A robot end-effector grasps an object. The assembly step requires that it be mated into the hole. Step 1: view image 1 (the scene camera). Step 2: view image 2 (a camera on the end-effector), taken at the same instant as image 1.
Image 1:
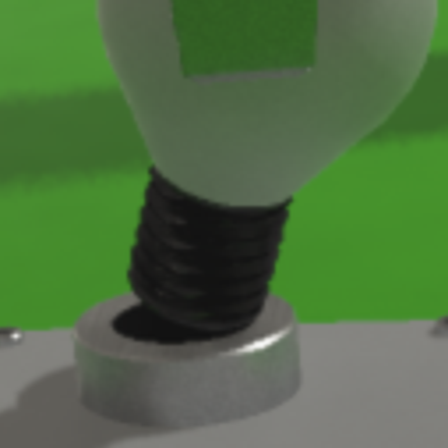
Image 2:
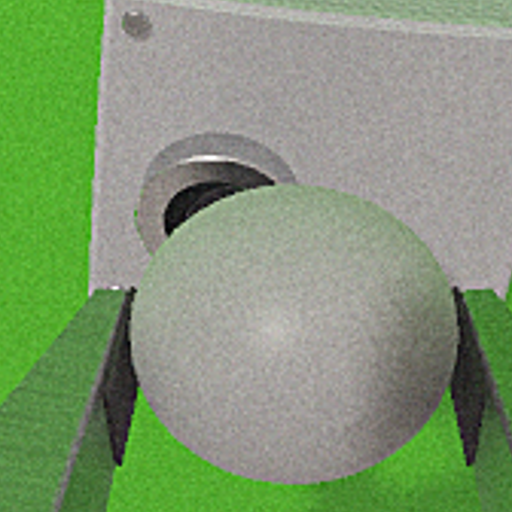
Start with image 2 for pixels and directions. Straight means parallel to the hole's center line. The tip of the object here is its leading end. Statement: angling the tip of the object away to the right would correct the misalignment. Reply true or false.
true
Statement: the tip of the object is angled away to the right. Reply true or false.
false
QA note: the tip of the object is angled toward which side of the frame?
Left
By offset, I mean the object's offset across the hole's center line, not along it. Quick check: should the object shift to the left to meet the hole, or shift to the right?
It should shift to the left.
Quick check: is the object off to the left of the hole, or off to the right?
It's off to the right.
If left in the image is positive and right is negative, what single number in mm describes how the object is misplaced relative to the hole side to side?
-3 mm
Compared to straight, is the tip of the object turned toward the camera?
No
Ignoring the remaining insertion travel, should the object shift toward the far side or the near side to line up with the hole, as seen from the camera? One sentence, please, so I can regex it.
It should shift toward the far side.
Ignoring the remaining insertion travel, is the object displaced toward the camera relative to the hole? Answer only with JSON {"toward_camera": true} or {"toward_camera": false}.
{"toward_camera": true}
